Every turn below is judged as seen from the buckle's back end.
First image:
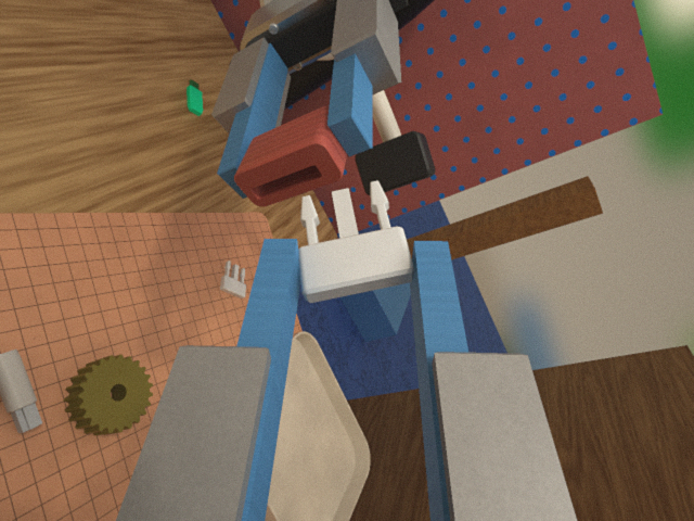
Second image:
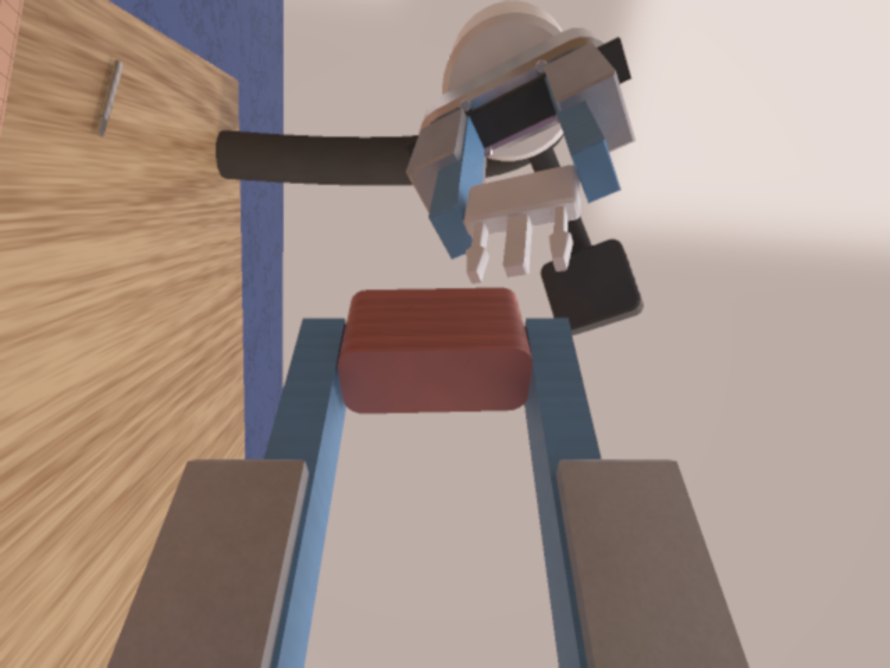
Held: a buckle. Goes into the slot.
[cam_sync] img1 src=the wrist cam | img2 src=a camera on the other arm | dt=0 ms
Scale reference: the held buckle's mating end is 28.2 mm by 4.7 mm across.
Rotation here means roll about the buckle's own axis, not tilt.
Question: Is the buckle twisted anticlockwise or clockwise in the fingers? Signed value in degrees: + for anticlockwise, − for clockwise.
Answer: 7
